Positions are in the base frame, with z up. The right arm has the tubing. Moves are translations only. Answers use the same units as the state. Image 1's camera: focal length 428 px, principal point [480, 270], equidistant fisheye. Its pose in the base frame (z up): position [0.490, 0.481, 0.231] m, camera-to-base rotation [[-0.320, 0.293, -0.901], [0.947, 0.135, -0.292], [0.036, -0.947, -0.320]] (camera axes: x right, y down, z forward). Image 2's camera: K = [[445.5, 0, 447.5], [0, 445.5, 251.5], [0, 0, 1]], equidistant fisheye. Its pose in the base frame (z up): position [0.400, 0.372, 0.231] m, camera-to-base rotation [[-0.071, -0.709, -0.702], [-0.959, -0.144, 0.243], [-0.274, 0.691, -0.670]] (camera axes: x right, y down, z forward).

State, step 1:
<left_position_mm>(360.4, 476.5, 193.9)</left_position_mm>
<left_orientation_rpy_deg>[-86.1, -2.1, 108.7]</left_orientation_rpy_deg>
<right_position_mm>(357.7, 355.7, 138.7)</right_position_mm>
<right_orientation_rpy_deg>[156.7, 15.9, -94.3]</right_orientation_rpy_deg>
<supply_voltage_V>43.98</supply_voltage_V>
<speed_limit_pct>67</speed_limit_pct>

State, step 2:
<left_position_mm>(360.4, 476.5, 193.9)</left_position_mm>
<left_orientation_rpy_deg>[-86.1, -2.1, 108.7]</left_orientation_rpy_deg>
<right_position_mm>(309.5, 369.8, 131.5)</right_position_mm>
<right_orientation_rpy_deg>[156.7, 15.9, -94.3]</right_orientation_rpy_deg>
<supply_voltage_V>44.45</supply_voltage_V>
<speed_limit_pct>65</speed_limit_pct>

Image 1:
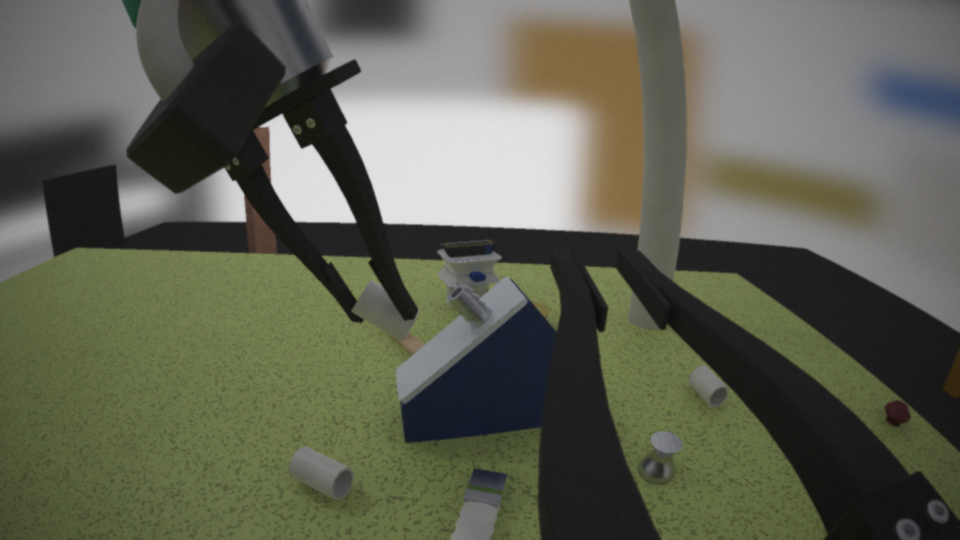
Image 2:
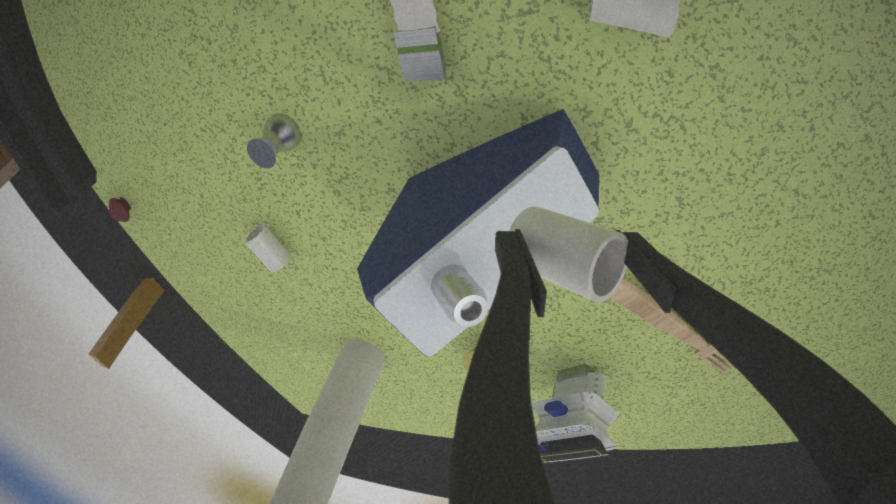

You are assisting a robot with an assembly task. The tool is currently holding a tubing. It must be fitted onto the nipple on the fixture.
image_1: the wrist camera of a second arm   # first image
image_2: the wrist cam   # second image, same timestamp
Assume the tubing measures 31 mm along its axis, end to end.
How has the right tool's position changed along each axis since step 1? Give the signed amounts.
(-48.2, 14.1, -7.2)

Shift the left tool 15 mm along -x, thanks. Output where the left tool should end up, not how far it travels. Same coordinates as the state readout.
(345.4, 476.5, 193.9)
